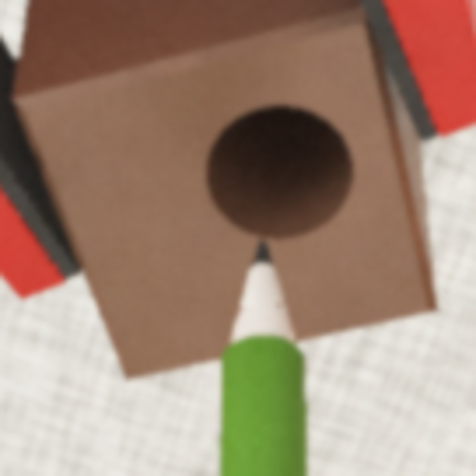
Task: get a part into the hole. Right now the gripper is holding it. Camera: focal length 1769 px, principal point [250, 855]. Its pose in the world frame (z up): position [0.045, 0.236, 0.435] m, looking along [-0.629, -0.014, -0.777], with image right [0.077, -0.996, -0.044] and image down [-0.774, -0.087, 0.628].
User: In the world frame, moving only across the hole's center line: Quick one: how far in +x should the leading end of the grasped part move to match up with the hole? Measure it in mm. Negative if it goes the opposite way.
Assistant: 6

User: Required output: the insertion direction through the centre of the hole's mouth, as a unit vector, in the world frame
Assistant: [0.25, 0.06, -0.97]

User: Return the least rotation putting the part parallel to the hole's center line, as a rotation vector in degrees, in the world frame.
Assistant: [-1, 10, 1]

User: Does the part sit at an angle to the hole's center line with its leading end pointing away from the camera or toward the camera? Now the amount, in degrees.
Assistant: 10° toward

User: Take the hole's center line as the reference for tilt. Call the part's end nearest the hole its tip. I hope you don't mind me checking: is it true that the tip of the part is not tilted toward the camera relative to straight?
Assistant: No

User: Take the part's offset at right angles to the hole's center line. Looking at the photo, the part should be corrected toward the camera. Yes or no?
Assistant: Yes

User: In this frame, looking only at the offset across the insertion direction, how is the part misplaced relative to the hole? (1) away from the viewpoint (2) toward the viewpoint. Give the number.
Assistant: 1

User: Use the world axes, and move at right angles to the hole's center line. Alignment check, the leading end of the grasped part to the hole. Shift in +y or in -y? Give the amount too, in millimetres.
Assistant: 1 mm -y
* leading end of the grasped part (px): [262, 243]
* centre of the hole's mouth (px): [279, 174]
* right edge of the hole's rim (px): [353, 172]
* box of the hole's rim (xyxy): [206, 105, 353, 238]
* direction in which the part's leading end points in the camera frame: [0.00, -0.90, 0.44]
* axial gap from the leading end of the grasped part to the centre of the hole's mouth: 4 mm
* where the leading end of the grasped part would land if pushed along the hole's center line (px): [262, 222]
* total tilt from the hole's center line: 10°
